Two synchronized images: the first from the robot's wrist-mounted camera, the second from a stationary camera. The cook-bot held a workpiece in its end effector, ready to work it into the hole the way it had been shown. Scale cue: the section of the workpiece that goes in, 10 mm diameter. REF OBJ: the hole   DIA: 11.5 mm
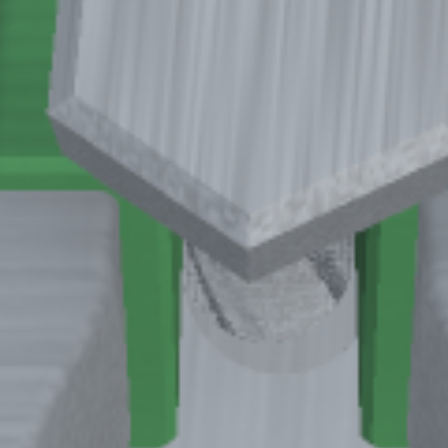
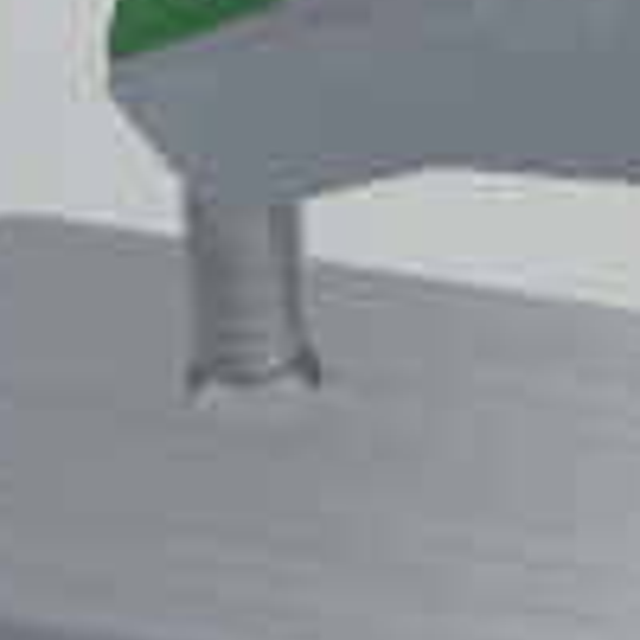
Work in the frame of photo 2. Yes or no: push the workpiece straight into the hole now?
No. Move the workpiece 0.0008 m away from the camera. Then guide it straight in.
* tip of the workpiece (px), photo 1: [267, 259]
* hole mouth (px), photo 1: [281, 276]
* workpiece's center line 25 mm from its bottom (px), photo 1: [267, 182]
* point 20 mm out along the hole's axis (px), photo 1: [283, 220]
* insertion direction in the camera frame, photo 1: [0.00, 0.25, 0.97]
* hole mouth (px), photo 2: [254, 374]
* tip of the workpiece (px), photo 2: [248, 345]
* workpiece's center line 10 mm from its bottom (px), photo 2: [245, 265]
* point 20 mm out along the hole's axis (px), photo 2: [249, 214]
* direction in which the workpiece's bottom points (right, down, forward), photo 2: [-0.07, 0.72, 0.69]
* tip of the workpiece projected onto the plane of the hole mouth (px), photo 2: [249, 382]
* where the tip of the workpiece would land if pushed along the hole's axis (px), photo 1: [267, 271]
